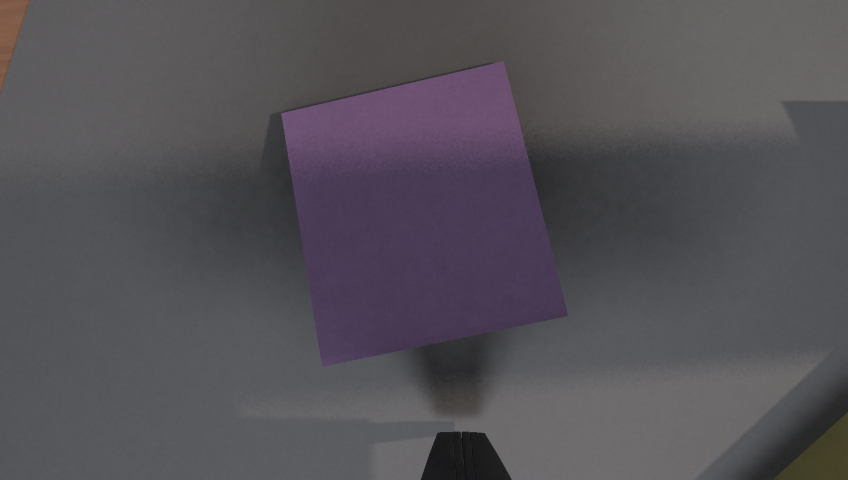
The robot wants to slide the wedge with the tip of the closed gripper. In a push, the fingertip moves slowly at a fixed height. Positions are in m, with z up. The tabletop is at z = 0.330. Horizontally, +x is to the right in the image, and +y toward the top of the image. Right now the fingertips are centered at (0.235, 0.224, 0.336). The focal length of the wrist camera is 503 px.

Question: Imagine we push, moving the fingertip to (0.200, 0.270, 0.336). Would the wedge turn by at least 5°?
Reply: Yes

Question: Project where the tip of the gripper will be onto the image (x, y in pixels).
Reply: (335, 282)

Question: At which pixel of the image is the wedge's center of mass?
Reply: (423, 236)
